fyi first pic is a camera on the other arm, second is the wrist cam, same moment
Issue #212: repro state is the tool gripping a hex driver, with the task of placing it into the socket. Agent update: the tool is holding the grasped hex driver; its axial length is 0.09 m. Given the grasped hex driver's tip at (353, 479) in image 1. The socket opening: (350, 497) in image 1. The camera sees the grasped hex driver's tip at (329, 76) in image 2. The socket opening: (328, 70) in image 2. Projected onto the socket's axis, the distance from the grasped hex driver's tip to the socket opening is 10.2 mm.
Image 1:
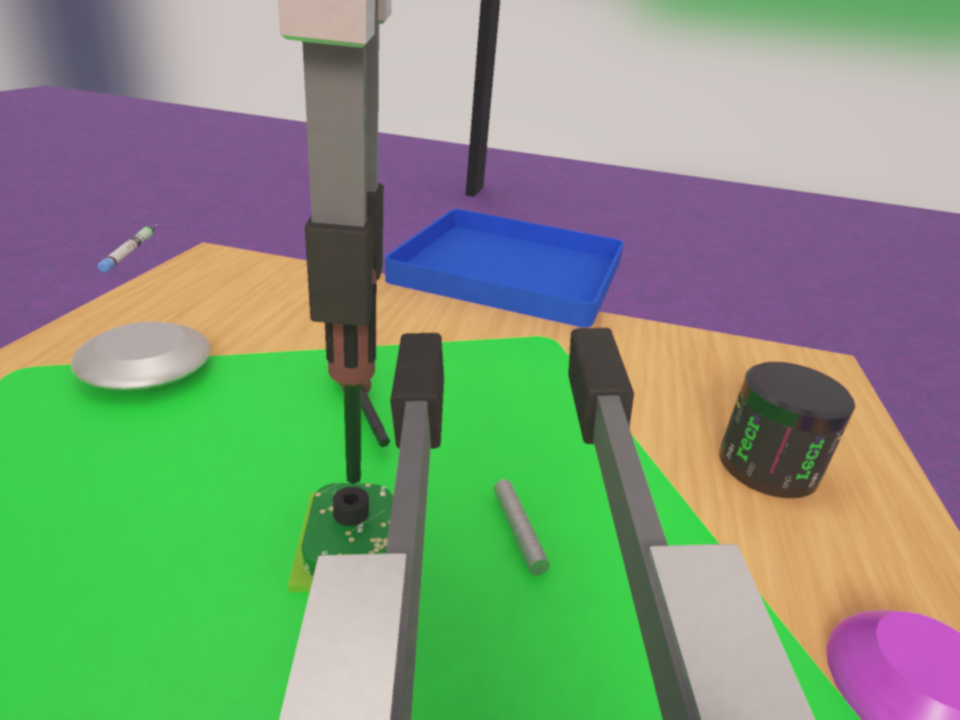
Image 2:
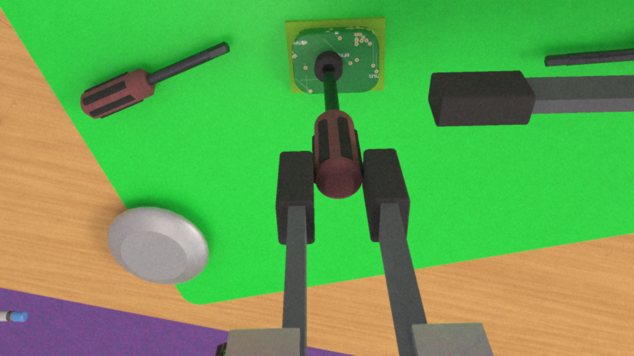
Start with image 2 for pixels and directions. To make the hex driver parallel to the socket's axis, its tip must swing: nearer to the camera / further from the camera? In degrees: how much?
1° nearer

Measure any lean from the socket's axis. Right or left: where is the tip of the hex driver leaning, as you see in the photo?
left

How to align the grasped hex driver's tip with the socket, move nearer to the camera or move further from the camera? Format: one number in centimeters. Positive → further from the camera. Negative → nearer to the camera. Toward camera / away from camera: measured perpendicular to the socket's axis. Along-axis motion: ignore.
0.1

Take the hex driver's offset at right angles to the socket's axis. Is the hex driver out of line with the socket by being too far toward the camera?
Yes
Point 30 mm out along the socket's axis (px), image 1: (349, 436)
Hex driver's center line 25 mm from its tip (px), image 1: (352, 429)
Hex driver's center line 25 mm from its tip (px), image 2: (331, 98)
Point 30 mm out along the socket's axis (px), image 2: (325, 97)
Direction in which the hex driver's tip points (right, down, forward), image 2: [-0.02, -0.56, 0.83]
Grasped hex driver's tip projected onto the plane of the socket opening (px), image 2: (330, 67)
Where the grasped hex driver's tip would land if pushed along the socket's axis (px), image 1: (354, 499)

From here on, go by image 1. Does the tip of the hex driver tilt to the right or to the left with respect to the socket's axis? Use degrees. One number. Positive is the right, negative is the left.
0
